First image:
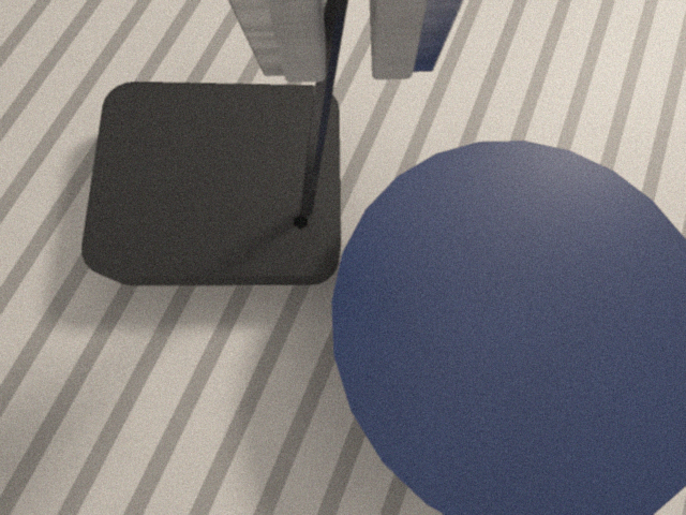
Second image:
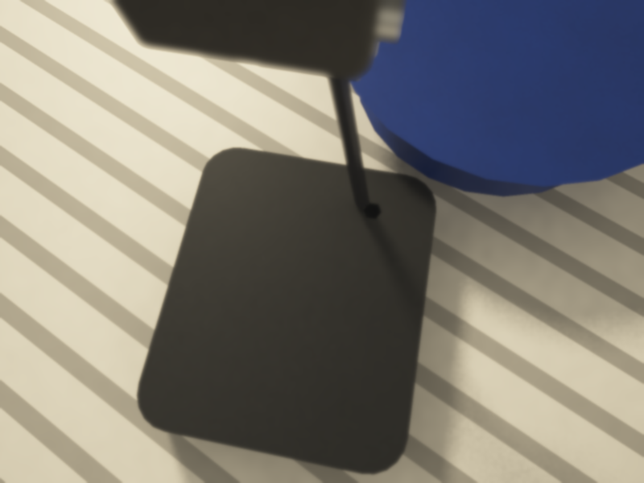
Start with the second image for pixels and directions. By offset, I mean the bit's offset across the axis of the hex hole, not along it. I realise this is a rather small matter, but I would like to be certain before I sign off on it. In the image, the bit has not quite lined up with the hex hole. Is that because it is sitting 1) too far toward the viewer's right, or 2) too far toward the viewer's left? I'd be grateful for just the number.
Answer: 2
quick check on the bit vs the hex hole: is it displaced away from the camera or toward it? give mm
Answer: away from the camera, 1.4 mm
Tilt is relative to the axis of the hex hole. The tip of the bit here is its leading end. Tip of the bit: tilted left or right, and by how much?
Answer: Right by 11°
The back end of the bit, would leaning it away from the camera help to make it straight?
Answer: No
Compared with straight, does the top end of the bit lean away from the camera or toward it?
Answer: away
